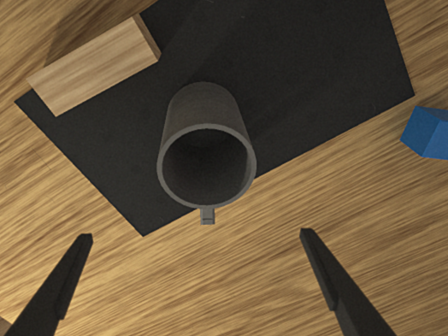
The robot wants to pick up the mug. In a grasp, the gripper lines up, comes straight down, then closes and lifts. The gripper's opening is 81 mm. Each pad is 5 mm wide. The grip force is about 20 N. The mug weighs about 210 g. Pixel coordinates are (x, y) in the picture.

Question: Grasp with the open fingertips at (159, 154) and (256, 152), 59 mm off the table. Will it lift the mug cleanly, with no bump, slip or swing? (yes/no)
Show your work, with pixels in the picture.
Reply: Way in: clear.
The fingers overlap it by 39 mm from their tips.
Width at the pads: 68 mm
Once gripped, the pads press on it about 10° from head-on.
Weight: about 210 g
Center of mass: (204, 142), 4 mm horizontally from the middle of where it's gripped
The pads can hold that.
Answer: yes
